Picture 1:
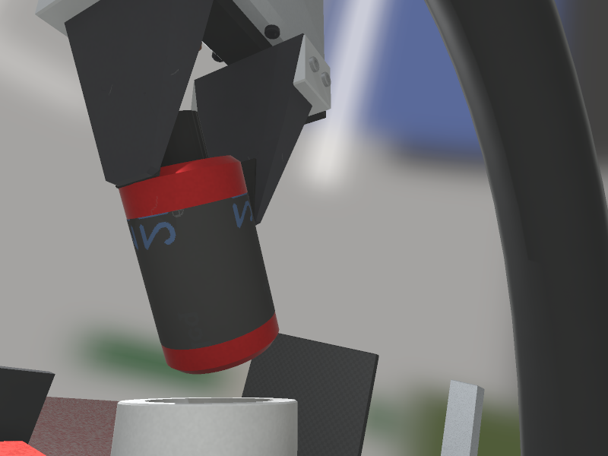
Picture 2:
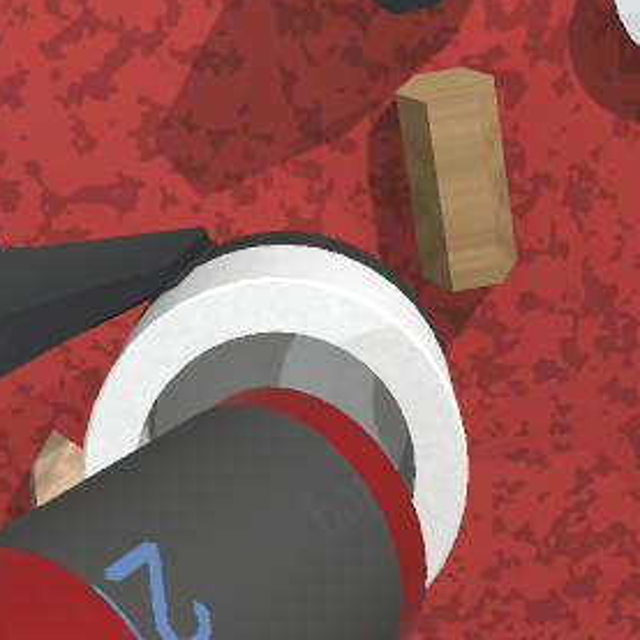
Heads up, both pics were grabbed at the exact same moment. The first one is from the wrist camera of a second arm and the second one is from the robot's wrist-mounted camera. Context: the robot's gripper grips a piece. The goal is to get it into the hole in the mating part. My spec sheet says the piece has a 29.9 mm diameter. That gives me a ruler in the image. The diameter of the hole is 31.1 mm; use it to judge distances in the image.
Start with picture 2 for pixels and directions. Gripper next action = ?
Swing the piece's back end 29.7° right and 6.2° toward the camera, pivoting on its leading end. Move the piece 3.5 mm left. Then push it straight in.
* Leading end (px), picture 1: [225, 348]
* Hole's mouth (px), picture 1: [211, 400]
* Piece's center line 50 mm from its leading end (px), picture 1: [178, 160]
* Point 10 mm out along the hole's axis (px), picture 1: [213, 358]
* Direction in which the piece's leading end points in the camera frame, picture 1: [0.21, 0.97, 0.15]
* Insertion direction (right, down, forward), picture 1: [0.00, 0.94, -0.33]
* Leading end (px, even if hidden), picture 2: [304, 527]
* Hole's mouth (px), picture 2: [275, 472]
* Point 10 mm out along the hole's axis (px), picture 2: [270, 510]
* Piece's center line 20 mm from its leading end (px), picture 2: [184, 623]
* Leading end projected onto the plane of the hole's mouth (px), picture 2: [306, 478]
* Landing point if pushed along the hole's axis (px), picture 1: [222, 399]
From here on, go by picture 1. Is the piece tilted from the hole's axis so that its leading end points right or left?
Right
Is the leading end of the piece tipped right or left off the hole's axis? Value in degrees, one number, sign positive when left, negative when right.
-16.7
